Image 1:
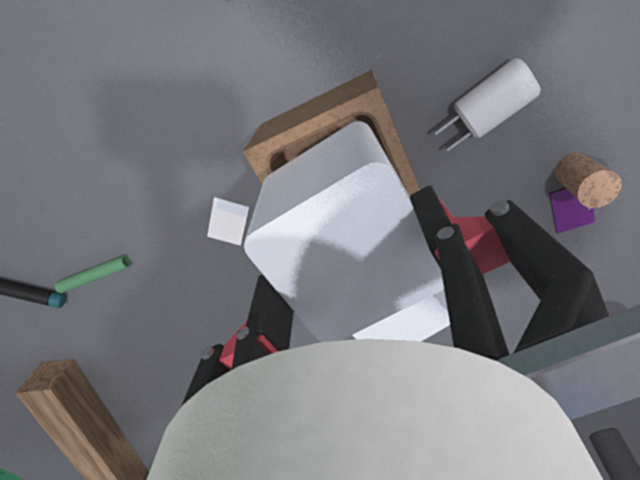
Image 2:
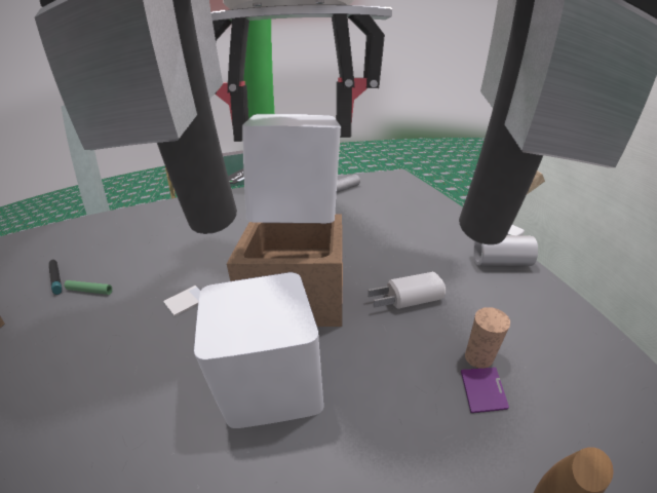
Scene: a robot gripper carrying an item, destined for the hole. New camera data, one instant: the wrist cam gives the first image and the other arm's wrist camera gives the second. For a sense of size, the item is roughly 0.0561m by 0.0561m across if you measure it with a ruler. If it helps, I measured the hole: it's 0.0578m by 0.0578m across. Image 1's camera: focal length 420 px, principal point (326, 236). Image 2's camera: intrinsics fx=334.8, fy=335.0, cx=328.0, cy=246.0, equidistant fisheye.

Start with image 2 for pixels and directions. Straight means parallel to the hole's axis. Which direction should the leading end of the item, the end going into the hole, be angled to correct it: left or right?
right

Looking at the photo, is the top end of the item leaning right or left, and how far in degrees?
Right, 5°

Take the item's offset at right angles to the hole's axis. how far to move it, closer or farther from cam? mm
closer, 1.2 mm

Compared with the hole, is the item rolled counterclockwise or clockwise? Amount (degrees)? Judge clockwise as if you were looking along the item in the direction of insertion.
Counterclockwise, 6 degrees

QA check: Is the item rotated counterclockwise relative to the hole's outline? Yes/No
Yes

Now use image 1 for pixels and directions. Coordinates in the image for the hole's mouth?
(338, 185)

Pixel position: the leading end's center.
(340, 199)

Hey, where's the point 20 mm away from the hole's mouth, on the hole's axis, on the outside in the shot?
(338, 201)

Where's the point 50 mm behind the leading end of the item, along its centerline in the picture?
(348, 250)

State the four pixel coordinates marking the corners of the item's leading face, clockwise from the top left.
(257, 181), (362, 115), (420, 215), (322, 268)

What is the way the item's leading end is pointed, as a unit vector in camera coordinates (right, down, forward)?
[-0.03, -0.46, 0.89]

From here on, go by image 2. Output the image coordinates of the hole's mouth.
(290, 235)

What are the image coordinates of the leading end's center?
(291, 205)

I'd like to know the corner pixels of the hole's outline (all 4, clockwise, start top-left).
(259, 219), (331, 217), (329, 256), (240, 256)

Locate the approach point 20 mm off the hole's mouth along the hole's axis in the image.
(287, 209)

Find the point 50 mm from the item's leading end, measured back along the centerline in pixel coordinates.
(292, 133)

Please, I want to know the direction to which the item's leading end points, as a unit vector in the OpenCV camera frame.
[-0.05, 0.87, 0.49]

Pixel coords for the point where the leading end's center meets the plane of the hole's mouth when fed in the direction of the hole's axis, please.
(293, 234)

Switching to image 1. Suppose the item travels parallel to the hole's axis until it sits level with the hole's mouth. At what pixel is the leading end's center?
(341, 180)
